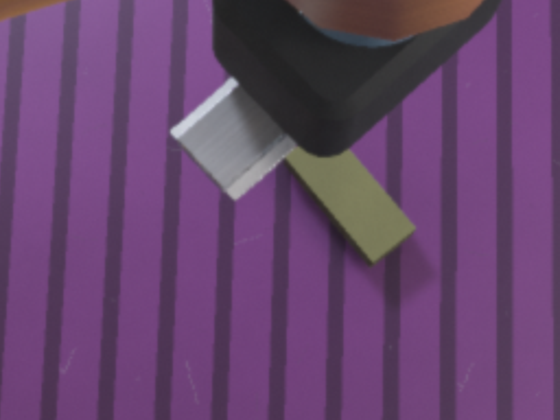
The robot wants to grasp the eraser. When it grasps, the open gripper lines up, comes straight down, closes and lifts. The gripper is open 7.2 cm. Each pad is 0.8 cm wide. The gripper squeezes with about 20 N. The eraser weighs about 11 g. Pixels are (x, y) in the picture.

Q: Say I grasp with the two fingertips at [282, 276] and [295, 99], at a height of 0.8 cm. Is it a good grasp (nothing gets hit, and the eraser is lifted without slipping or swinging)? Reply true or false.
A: false
